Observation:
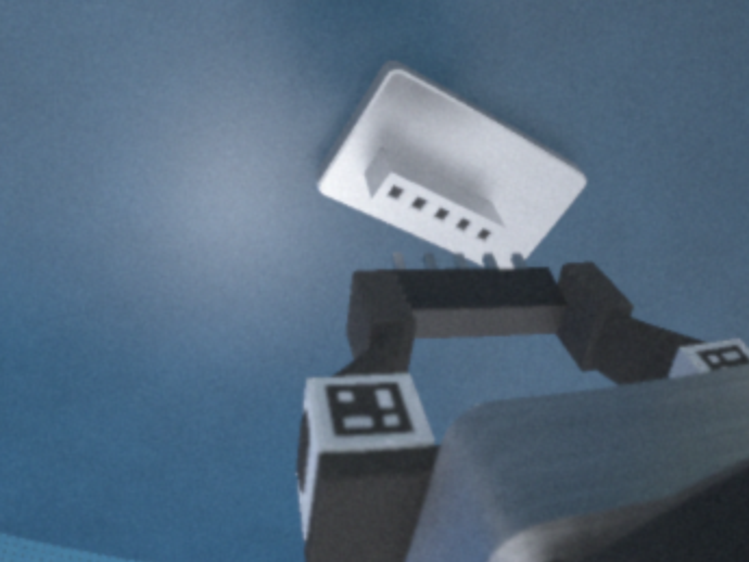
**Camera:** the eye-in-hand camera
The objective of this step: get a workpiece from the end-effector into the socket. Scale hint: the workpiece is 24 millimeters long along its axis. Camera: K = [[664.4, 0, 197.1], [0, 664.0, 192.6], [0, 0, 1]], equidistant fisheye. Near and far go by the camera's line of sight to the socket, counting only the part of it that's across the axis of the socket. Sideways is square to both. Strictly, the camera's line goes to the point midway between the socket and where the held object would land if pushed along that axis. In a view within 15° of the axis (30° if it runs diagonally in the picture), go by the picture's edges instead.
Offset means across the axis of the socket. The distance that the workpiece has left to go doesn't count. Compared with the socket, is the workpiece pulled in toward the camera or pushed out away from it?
Pulled in
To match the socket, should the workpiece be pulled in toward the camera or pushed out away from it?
Pushed out
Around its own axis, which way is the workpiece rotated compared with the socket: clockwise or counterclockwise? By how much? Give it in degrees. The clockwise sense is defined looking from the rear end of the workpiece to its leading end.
Counterclockwise, 26°
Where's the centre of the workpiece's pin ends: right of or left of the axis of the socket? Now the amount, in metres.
Left, 0.0003 m
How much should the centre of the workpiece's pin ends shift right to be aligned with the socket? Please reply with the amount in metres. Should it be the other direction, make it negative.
+0.0003
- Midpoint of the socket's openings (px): [442, 215]
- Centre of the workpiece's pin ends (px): [457, 256]
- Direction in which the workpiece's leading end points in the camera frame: [0.06, -0.55, 0.83]
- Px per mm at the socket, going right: 3.6
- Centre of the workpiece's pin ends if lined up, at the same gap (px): [462, 264]
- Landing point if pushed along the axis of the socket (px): [437, 207]
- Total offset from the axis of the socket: 0.0030 m
